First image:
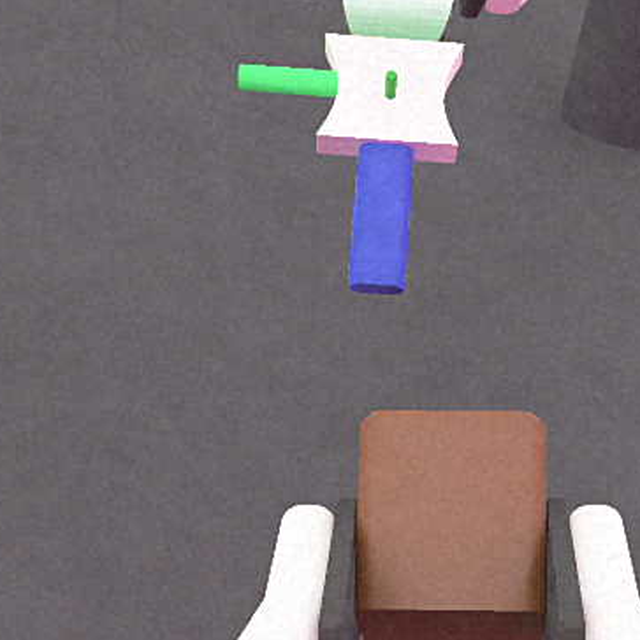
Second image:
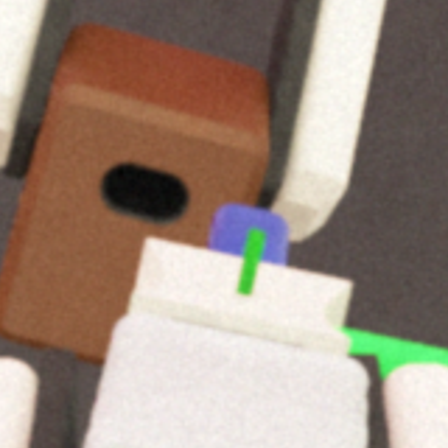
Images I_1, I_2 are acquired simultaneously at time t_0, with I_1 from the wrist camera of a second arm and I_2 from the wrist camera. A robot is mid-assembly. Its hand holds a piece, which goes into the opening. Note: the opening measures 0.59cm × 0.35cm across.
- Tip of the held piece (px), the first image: [376, 289]
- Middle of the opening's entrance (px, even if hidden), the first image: [451, 427]
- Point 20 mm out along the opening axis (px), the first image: [454, 223]
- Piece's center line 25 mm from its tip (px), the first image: [394, 42]
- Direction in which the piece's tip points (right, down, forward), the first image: [-0.05, 0.93, -0.36]
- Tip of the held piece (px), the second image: [251, 226]
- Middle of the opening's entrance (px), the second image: [144, 193]
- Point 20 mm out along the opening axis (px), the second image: [131, 293]
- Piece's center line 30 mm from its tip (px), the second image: [229, 384]
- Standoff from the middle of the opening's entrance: 11.8 mm
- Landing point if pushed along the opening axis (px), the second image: [252, 171]
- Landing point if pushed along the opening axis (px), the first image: [372, 414]

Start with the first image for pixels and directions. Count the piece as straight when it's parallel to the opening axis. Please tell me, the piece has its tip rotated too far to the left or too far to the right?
Too far to the left.

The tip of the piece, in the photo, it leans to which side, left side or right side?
left

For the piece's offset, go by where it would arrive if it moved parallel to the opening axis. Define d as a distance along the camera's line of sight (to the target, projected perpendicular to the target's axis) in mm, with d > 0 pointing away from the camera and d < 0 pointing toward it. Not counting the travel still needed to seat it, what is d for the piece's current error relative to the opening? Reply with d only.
-3.5

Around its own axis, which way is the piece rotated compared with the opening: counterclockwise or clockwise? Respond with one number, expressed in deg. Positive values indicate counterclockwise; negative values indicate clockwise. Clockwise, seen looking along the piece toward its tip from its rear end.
4

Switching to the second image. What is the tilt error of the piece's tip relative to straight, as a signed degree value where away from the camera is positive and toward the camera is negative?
+2°
